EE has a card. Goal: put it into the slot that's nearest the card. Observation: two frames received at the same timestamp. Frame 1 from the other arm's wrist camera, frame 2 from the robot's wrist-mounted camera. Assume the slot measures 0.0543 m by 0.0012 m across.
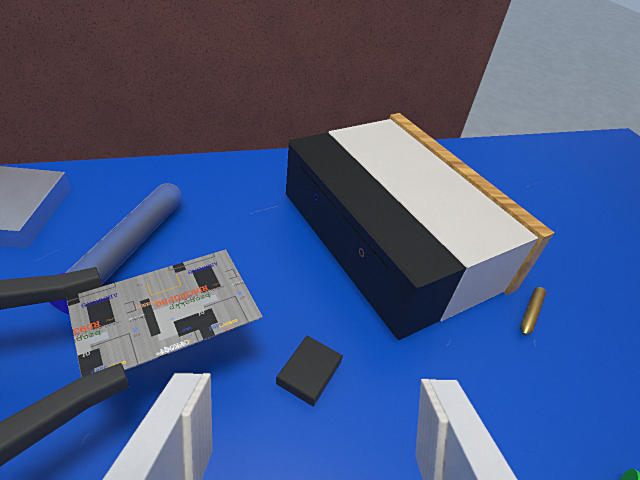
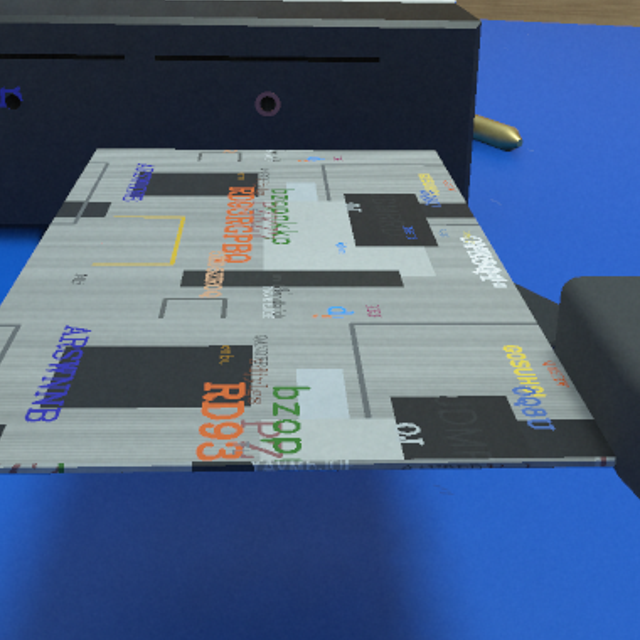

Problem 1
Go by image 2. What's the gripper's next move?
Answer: It's lined up and straight, so slide it straight in.
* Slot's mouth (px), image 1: [364, 240]
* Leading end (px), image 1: [243, 281]
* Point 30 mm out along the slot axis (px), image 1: [324, 254]
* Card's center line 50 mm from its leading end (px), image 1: [151, 312]
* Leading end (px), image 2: [267, 152]
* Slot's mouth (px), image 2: [267, 58]
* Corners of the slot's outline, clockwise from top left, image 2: [159, 55], [375, 57], [375, 62], [159, 60]
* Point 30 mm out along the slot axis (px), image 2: [267, 84]
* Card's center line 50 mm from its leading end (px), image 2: [267, 277]
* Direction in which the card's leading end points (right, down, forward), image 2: [-0.05, -0.33, 0.94]
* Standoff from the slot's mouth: 83 mm
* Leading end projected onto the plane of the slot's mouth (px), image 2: [267, 58]
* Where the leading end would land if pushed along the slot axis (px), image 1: [364, 240]
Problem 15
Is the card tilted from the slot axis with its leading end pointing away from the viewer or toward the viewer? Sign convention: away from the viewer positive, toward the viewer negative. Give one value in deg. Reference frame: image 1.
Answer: 0
